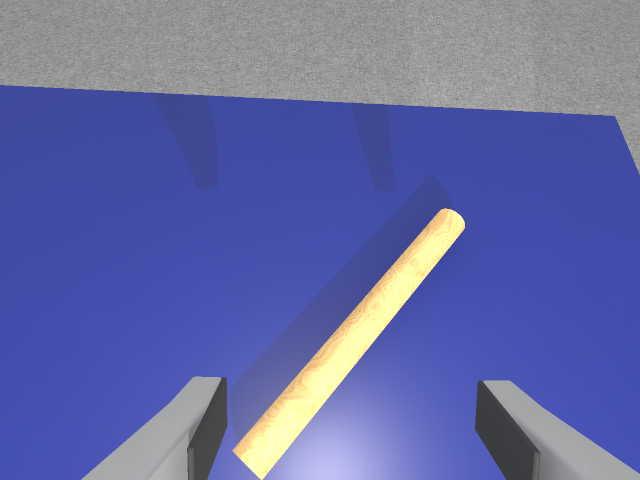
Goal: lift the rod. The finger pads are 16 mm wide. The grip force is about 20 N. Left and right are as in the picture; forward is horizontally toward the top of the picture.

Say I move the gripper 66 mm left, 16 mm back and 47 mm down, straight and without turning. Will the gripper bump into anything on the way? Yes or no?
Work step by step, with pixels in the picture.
Path of the gripper's tip: (351, 403) to (170, 475)
Height above the table: 66 mm to 19 mm
Nothing is in the way.
Answer: No
